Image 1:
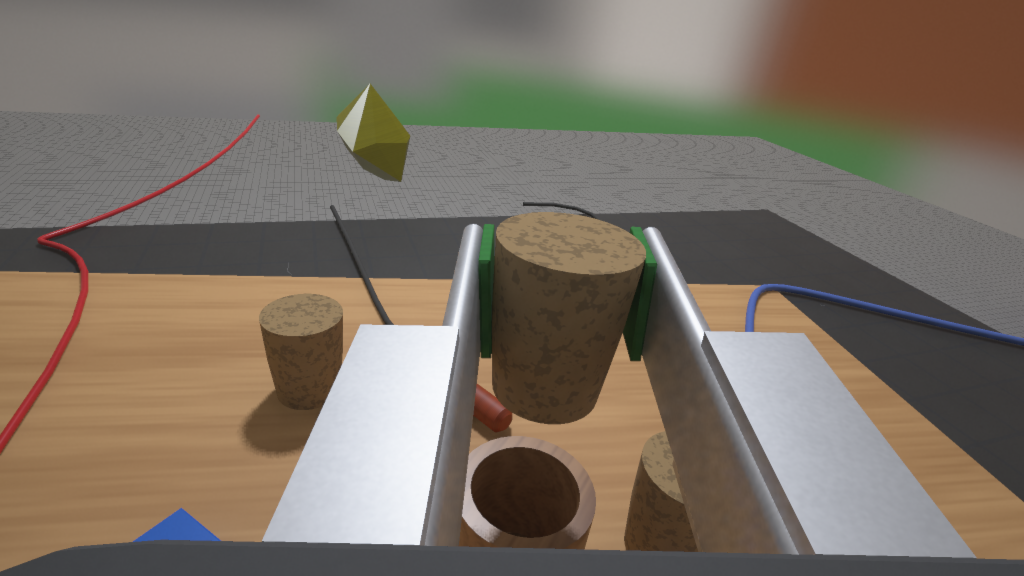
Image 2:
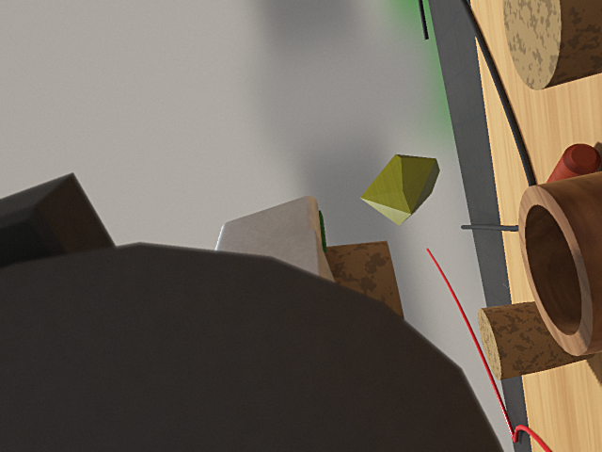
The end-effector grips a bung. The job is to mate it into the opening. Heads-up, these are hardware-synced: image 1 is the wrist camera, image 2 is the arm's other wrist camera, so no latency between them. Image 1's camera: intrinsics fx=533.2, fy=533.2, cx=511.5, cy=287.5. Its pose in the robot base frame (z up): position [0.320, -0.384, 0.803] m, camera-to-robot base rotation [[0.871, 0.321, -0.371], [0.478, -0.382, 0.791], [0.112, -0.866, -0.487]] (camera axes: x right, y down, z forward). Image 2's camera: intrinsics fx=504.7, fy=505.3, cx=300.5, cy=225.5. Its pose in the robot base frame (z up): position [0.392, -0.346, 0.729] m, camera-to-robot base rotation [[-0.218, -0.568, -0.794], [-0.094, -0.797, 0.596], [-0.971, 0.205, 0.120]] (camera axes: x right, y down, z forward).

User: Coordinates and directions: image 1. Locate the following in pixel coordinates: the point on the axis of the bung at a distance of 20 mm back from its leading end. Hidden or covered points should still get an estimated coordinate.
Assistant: [557, 313]
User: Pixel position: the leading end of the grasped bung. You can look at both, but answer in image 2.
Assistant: [397, 293]
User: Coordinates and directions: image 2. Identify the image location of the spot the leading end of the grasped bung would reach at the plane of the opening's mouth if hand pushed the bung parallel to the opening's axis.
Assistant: [547, 265]
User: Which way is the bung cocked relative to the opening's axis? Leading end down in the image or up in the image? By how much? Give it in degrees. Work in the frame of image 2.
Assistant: 0 degrees
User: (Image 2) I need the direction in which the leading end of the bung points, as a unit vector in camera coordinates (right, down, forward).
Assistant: [0.97, -0.20, -0.13]
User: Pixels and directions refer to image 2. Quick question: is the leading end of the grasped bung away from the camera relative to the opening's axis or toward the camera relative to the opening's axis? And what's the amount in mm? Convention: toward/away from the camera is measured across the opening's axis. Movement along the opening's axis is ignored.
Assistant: 0.7 mm away
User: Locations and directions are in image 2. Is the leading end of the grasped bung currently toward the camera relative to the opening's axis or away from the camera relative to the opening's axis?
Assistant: away
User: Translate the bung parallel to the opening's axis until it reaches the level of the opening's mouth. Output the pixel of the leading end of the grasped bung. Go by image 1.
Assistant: [526, 484]
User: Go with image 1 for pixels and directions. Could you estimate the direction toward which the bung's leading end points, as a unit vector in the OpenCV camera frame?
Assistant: [-0.11, 0.87, 0.47]
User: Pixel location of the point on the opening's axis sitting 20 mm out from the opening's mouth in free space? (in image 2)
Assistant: [456, 286]
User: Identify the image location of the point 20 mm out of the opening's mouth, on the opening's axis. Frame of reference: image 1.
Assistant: [535, 431]
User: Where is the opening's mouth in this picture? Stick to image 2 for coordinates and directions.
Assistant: [550, 269]
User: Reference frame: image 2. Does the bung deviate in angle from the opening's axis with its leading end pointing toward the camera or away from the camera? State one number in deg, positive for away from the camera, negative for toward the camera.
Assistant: -1
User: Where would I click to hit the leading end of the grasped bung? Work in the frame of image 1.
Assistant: [544, 387]
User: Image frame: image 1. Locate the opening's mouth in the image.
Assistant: [525, 488]
